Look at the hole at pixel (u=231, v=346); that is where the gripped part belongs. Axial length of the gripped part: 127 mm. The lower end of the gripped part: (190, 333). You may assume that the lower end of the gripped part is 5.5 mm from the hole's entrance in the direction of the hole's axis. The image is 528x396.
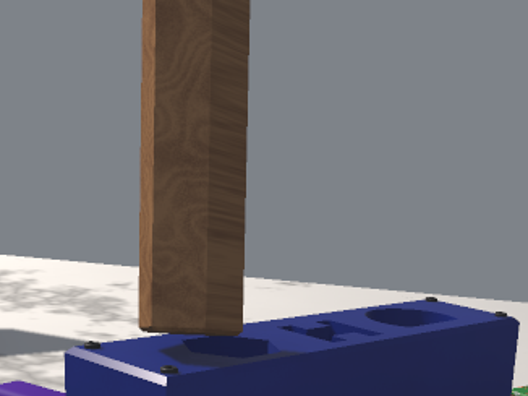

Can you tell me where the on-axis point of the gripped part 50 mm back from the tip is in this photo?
(193, 154)
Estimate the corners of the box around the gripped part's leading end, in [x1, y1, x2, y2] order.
[144, 331, 235, 336]
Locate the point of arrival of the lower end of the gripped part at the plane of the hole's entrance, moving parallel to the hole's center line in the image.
(190, 352)
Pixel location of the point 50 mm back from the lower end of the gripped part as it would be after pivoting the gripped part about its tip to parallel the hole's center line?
(193, 151)
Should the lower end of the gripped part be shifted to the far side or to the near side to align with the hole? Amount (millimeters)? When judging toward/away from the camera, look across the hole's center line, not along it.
far side, 11 mm
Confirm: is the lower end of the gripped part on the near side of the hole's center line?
yes
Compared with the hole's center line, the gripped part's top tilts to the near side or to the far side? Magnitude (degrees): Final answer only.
far side, 14°
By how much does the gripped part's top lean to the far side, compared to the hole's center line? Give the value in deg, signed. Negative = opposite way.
+14
